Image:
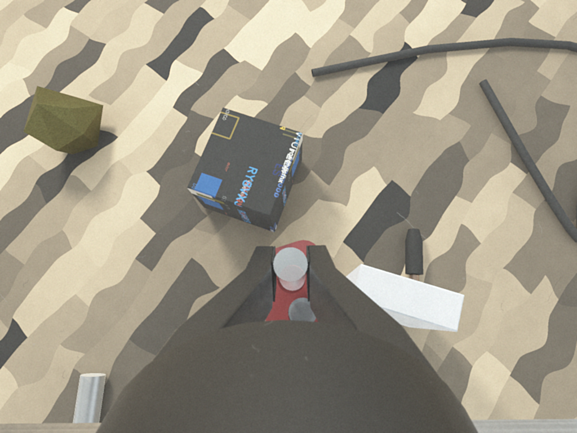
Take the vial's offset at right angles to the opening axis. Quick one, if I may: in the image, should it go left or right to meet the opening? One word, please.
left
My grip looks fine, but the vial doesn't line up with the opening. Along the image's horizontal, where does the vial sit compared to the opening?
To the right of it.
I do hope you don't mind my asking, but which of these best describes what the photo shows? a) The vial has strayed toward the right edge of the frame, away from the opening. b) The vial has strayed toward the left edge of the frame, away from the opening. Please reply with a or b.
a
